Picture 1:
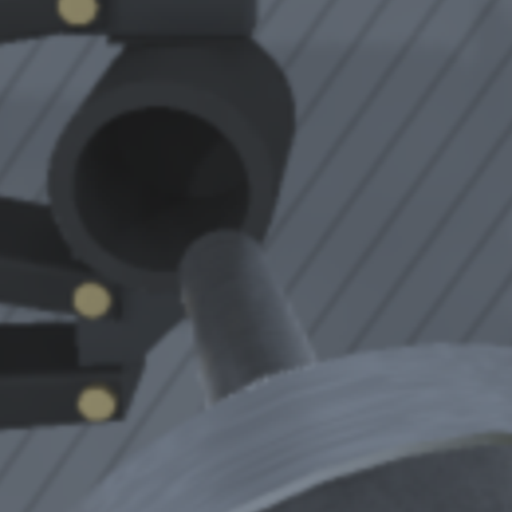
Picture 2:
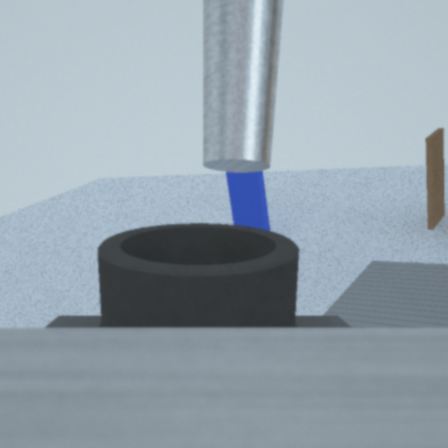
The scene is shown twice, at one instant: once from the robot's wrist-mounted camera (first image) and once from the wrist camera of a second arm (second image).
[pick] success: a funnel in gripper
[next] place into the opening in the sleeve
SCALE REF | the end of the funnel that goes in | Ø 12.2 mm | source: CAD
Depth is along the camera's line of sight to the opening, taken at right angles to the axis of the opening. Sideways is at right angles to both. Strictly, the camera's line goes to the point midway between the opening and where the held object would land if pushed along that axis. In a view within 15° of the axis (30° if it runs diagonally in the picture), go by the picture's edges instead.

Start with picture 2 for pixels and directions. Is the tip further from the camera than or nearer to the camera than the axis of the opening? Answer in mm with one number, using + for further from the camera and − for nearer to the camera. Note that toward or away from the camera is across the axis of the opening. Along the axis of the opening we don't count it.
+8.7
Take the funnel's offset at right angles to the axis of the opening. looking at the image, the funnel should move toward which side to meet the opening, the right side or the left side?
the left side
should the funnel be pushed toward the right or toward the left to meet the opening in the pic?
toward the left
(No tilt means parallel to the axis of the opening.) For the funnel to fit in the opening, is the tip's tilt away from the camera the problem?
No
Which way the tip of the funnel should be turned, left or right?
It should be turned to the right.
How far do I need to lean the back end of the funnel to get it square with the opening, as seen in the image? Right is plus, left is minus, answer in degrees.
-2°
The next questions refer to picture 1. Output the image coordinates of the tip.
(222, 269)
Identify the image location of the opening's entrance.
(161, 190)
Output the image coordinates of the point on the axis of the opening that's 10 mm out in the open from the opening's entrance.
(144, 225)
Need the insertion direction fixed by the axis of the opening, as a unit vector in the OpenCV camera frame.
[0.00, -0.24, 0.97]
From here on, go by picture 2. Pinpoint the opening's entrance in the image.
(198, 243)
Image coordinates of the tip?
(236, 166)
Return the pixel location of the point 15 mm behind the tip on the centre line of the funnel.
(240, 61)
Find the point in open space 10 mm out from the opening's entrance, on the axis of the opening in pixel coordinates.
(198, 168)
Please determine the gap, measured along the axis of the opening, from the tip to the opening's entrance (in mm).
9.3
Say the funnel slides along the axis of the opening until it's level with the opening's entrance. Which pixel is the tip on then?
(235, 229)
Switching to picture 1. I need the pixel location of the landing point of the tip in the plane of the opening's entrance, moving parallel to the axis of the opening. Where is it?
(233, 234)
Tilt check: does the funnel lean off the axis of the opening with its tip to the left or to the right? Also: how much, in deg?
17° left
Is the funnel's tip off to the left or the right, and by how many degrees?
The left, 17°
